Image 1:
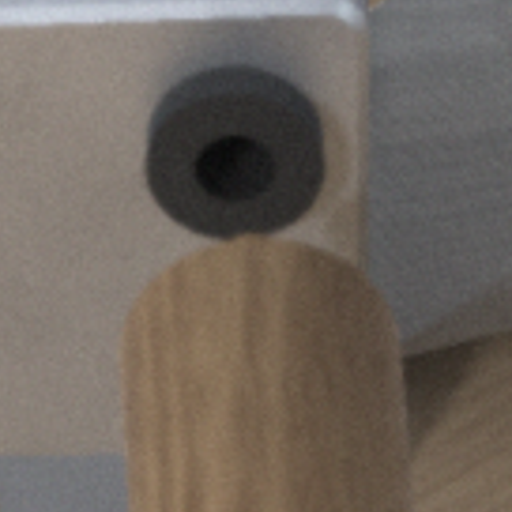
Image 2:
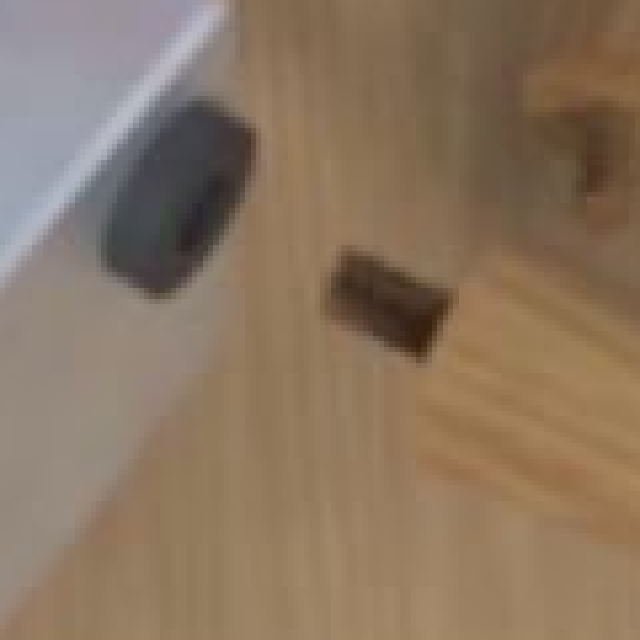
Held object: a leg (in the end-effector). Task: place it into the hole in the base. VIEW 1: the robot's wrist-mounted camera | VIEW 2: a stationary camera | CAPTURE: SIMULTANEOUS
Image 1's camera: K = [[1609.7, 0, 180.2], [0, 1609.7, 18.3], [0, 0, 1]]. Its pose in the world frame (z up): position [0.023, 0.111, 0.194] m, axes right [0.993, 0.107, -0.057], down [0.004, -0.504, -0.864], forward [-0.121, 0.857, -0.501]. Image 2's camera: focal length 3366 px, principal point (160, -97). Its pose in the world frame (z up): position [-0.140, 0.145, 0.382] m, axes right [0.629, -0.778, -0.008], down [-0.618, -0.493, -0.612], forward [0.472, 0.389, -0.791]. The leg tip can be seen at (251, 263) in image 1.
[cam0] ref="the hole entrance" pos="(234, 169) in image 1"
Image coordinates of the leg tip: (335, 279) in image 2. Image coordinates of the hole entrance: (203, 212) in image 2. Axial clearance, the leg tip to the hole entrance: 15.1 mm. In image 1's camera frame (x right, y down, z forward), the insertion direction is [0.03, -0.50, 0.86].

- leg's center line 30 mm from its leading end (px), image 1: (266, 449)
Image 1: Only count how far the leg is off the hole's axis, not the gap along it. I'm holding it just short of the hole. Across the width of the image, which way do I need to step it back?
To the left.
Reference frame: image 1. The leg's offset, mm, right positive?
1.8 mm
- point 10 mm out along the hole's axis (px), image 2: (284, 259)
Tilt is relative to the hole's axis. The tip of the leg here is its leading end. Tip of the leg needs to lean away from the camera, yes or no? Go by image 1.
No
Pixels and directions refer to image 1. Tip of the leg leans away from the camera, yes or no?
Yes
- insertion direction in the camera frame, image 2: [-0.82, -0.44, 0.35]
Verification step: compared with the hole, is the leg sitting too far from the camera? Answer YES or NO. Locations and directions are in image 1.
YES
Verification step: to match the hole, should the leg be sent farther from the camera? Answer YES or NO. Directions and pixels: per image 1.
NO
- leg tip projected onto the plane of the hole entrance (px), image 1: (250, 179)
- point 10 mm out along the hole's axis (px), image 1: (235, 222)
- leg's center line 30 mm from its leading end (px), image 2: (596, 402)
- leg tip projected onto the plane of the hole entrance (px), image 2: (212, 209)
